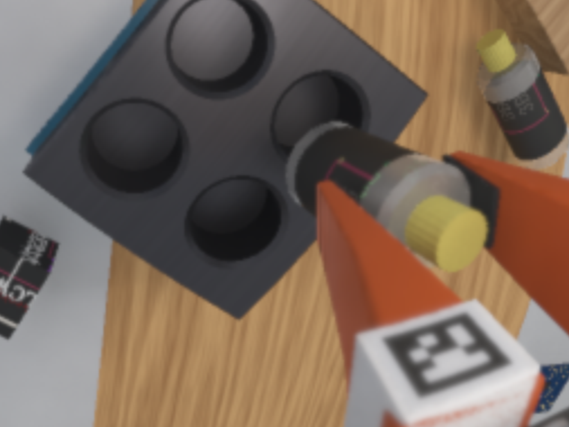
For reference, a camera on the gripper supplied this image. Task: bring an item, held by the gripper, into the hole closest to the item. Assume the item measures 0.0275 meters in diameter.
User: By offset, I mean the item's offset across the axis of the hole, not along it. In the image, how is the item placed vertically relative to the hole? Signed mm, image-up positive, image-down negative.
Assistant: -9.7 mm
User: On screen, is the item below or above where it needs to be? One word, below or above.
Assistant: below
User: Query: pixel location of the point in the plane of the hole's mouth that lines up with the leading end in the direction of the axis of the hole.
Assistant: (311, 152)
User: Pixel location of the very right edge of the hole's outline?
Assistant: (365, 118)
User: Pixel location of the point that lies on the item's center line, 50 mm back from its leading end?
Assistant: (422, 220)
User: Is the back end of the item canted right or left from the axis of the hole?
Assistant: Right
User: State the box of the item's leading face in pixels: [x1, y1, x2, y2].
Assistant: [289, 127, 358, 201]
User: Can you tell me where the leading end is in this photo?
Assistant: (325, 165)
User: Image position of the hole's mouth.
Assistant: (321, 122)
